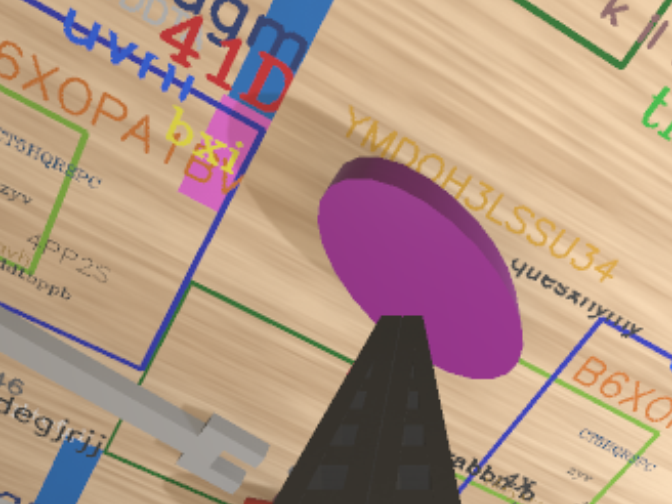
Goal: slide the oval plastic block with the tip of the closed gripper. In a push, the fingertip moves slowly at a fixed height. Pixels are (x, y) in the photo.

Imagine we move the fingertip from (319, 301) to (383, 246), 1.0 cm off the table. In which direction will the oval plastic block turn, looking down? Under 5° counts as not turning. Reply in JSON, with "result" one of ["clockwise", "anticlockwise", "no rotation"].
{"result": "clockwise"}
